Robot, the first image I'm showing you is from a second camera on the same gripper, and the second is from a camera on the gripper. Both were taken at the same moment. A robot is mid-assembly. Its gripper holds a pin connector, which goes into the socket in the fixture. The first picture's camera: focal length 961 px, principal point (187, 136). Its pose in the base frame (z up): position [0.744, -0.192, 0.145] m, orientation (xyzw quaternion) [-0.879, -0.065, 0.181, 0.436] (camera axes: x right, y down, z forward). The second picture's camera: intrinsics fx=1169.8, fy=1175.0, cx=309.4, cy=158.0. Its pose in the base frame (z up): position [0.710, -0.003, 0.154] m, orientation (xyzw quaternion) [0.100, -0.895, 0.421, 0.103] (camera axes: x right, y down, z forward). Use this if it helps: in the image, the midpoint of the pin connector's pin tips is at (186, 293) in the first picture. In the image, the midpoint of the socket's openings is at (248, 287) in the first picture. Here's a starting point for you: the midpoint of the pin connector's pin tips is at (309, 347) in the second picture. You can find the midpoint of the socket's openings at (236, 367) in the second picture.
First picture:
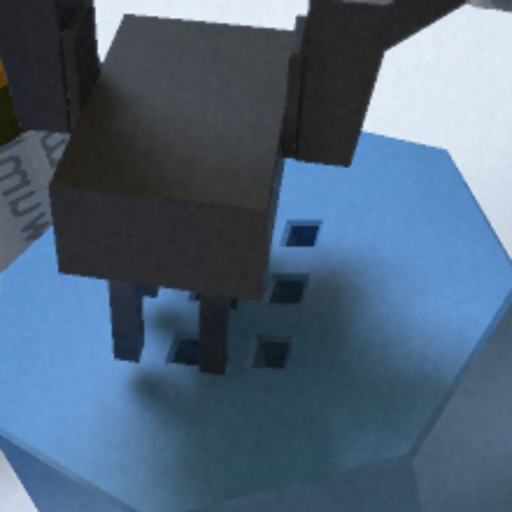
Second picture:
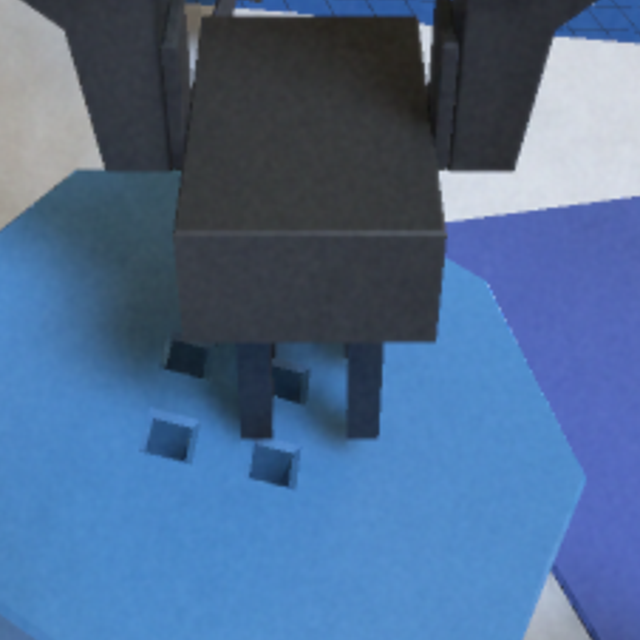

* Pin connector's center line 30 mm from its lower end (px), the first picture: (186, 137)
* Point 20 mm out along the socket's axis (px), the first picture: (215, 186)
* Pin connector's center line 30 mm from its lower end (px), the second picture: (309, 157)
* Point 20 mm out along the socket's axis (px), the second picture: (278, 253)
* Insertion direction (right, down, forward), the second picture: [-0.27, 0.73, 0.62]
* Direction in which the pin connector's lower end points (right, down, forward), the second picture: [0.00, 0.78, 0.63]
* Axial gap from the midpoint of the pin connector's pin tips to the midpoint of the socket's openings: 2.5 mm
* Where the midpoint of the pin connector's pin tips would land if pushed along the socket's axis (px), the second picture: (304, 360)
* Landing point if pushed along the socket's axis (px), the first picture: (191, 304)
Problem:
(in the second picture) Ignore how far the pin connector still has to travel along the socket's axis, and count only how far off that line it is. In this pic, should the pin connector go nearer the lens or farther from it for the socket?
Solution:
Nearer
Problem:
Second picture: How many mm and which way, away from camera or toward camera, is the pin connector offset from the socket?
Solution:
5.1 mm away from the camera.
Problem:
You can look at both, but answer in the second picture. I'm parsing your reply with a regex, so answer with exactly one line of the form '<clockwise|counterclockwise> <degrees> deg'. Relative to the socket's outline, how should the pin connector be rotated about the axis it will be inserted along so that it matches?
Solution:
clockwise 5 deg
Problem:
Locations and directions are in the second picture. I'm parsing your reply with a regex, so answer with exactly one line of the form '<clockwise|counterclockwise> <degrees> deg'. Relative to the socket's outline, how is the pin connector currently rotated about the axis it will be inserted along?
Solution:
counterclockwise 5 deg
